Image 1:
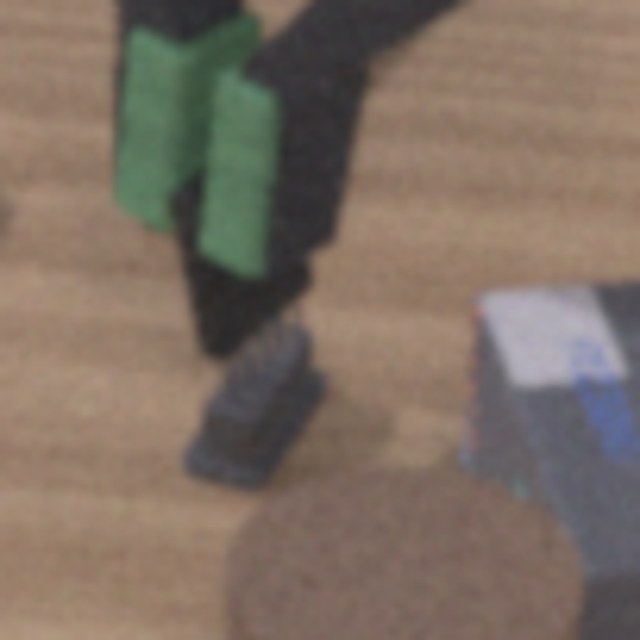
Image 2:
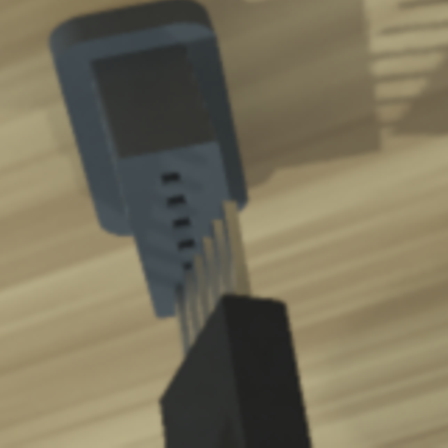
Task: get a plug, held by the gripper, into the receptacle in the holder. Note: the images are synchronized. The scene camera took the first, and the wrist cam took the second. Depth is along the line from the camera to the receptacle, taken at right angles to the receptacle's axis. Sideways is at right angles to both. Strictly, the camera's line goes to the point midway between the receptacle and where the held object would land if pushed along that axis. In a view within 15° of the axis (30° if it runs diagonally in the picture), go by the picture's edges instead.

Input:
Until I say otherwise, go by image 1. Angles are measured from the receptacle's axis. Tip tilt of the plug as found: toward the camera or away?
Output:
As found, the tip is tilted 2° away from the camera.
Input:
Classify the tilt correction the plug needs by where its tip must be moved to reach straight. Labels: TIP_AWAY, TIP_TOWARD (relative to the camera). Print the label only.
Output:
TIP_TOWARD
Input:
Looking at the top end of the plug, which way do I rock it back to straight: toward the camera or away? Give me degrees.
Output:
Away from the camera, 2°
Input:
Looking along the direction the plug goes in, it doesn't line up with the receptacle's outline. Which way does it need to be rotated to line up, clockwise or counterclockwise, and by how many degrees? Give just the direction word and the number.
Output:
counterclockwise 18
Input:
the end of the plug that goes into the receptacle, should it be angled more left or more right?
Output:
left
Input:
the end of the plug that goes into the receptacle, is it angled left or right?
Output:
right
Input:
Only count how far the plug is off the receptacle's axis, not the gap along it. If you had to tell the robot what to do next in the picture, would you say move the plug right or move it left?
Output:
I'd say move it left.
